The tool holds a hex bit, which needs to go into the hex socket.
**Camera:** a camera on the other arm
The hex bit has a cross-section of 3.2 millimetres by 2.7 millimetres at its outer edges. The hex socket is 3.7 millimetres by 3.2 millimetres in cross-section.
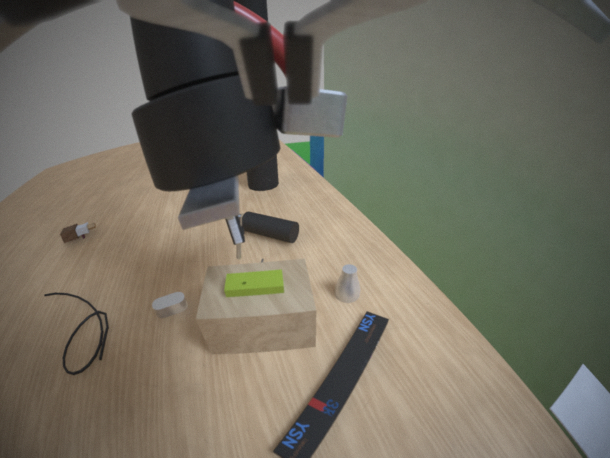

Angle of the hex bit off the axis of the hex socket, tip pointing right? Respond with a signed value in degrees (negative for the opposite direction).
-8
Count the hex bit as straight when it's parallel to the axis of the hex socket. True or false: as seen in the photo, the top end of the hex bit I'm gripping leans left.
False
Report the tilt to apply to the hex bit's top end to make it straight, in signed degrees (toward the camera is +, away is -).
-5°
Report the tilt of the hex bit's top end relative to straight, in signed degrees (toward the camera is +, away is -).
+5°
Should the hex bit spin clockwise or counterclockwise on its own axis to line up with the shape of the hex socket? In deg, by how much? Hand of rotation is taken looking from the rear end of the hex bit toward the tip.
Can't tell exactly from this view: somewhere between 27° clockwise and 56° counterclockwise. I'd look again from closer, or from another side.
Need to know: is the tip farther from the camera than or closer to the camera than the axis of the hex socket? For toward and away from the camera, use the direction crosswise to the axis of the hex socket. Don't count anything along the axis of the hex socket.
closer
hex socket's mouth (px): (243, 282)
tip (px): (238, 258)
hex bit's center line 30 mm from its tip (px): (239, 220)
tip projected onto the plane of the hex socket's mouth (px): (244, 286)
